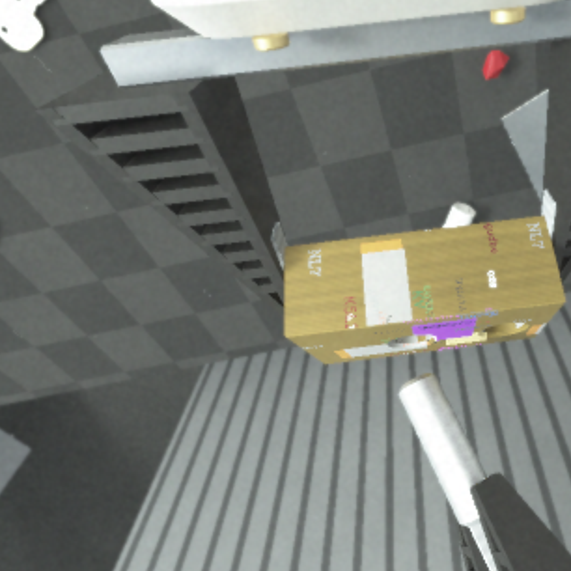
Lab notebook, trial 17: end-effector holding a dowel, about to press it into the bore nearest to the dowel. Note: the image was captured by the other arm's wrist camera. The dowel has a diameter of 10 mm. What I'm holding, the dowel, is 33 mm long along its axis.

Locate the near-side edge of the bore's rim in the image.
(412, 336)
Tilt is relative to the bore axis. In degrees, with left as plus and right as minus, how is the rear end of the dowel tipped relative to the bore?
-20°
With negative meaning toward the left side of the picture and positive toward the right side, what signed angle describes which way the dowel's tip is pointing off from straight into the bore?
-20°
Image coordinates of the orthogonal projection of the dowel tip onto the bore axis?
(417, 381)
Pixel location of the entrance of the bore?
(412, 341)
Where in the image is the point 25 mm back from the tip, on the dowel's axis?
(464, 481)
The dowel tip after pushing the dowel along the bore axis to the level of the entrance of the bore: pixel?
(410, 340)
